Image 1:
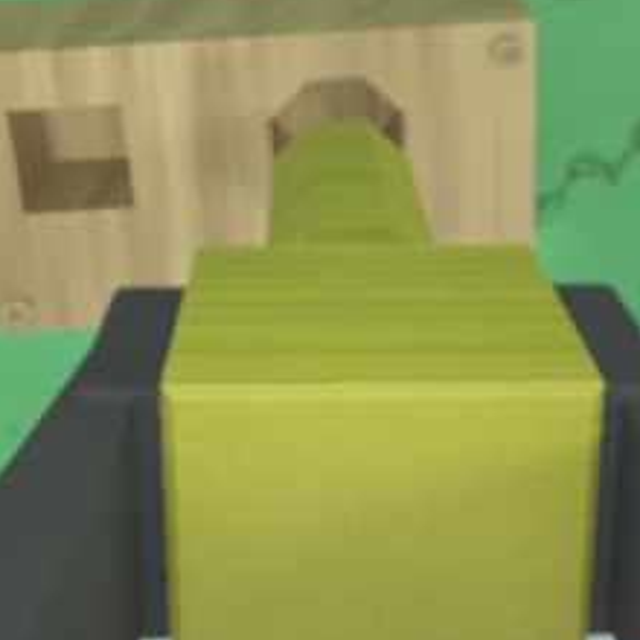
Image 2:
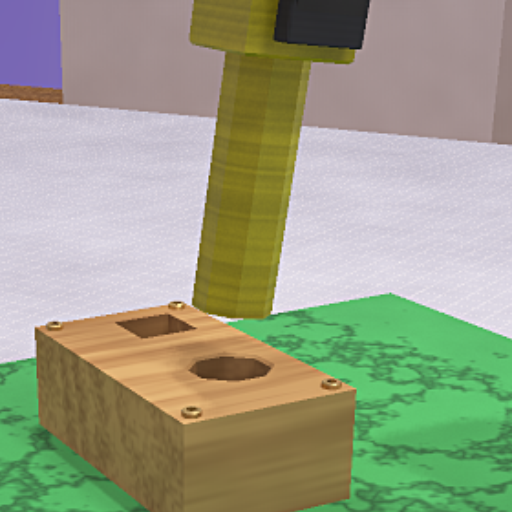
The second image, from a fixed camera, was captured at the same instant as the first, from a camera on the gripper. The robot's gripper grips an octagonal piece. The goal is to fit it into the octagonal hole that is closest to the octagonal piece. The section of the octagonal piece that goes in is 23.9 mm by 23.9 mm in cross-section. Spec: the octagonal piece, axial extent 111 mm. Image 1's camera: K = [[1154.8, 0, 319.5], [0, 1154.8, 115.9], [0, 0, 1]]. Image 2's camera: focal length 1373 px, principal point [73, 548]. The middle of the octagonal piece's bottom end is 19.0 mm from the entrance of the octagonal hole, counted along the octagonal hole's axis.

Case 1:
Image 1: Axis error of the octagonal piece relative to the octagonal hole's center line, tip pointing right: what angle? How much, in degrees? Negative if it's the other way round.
-1
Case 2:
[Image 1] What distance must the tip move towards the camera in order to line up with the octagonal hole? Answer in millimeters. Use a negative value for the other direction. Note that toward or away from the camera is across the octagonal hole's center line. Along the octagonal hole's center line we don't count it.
0
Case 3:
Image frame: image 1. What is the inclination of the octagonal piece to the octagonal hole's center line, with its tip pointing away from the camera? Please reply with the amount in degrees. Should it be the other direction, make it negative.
8
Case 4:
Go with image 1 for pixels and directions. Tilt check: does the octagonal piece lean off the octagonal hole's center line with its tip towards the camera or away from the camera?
away
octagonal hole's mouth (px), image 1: [337, 144]
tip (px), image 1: [340, 185]
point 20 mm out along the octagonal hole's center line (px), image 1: [340, 189]
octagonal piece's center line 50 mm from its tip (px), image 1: [351, 296]
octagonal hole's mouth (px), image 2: [229, 366]
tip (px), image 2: [231, 309]
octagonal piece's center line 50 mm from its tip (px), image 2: [255, 148]
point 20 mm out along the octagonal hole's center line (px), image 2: [230, 306]
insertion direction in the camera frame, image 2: [0.03, 0.90, 0.44]
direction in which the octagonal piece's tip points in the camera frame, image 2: [-0.10, 0.91, 0.40]
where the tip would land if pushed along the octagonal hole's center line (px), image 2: [230, 366]
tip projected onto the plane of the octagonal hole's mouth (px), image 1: [337, 143]
